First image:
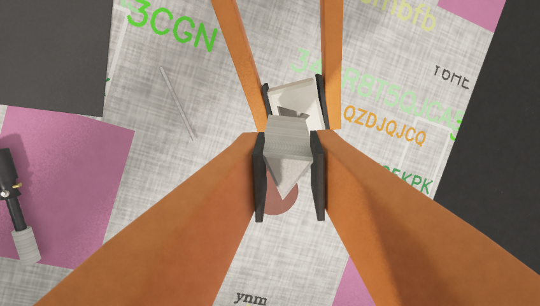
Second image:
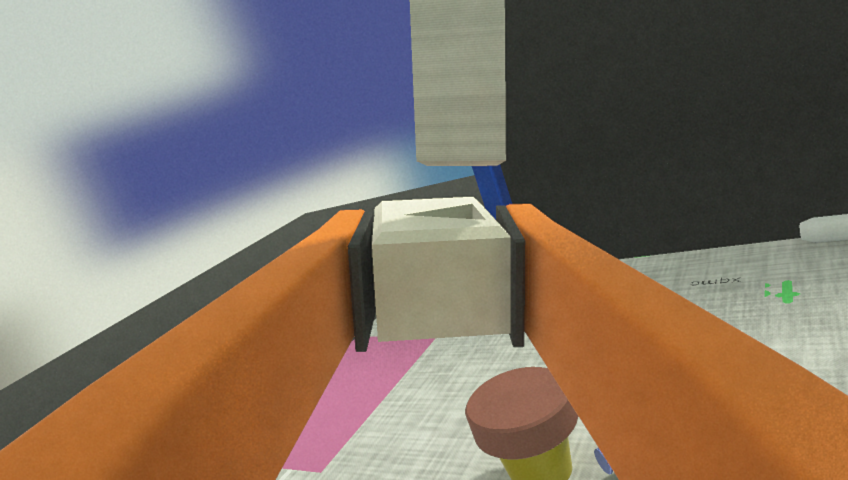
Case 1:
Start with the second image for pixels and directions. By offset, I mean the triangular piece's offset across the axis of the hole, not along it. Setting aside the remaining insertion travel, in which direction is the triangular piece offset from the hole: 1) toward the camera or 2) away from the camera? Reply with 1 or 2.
2
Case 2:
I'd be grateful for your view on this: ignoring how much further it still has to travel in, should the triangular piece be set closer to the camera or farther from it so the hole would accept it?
closer
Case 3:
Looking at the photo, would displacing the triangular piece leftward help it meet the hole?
Yes
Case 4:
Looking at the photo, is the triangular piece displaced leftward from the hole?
No
